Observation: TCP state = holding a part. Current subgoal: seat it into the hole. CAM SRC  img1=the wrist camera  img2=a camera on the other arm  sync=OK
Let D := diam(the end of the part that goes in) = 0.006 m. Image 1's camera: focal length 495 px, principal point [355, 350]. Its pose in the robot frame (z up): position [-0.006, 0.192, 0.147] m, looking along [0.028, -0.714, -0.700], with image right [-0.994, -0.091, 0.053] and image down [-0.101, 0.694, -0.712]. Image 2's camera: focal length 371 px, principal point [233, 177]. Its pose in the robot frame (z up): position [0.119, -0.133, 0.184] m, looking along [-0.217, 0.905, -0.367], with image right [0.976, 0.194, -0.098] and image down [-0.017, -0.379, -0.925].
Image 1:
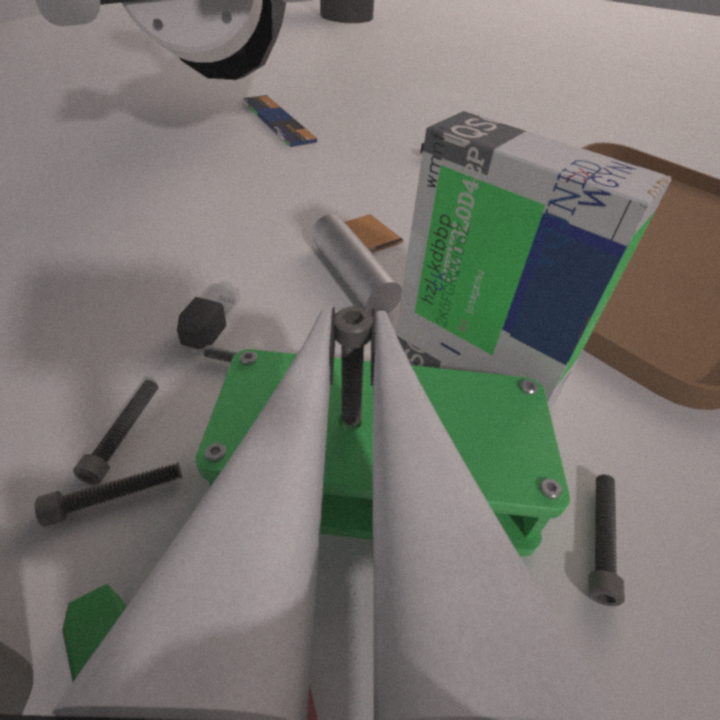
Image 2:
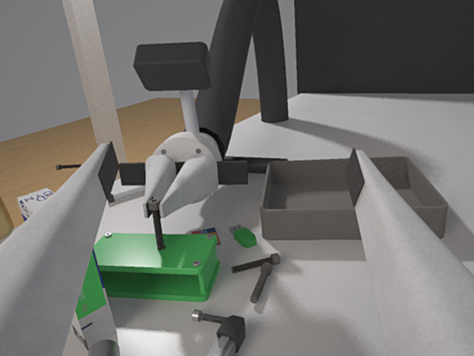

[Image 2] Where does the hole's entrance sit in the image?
[161, 247]
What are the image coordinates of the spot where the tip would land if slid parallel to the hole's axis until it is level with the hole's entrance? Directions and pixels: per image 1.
[351, 418]
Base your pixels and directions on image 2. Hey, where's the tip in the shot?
[160, 248]
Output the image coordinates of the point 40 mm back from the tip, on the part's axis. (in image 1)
[353, 319]
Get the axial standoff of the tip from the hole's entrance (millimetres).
0.3 mm
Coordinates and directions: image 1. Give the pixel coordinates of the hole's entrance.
[350, 421]
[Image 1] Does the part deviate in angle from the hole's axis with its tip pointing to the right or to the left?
right
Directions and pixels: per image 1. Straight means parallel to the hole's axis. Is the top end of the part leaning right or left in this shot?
Left.
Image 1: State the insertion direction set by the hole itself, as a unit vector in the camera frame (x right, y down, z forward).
[-0.05, 0.71, 0.70]
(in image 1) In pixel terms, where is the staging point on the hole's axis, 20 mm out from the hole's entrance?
[353, 375]
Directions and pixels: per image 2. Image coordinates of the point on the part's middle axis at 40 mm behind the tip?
[154, 201]
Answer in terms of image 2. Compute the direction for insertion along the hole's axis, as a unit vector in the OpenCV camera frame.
[0.10, 0.93, 0.37]
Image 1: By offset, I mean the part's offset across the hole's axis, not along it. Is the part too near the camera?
No
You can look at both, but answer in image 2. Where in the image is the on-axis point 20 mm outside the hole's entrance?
[157, 225]
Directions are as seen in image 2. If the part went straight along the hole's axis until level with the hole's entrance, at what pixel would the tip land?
[160, 248]
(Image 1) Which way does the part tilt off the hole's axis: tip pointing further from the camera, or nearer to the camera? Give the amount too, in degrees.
further, 2 degrees
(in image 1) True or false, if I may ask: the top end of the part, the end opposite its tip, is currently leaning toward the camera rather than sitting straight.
True
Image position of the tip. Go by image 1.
[351, 418]
